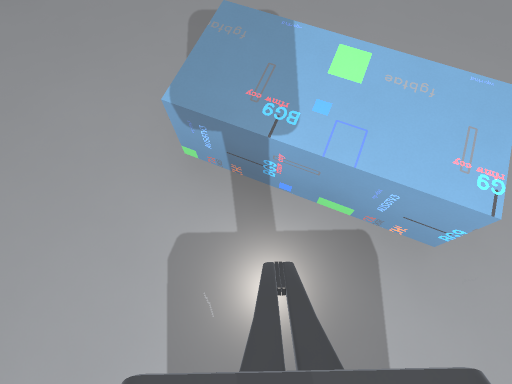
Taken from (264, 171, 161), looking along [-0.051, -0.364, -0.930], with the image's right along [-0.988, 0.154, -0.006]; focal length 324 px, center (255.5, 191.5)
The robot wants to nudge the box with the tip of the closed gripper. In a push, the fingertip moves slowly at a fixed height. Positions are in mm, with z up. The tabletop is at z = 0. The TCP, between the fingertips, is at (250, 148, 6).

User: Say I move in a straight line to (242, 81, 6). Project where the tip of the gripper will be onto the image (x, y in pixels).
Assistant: (270, 140)

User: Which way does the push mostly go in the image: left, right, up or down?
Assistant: up

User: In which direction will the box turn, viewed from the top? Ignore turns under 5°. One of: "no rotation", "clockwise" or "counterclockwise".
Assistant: clockwise
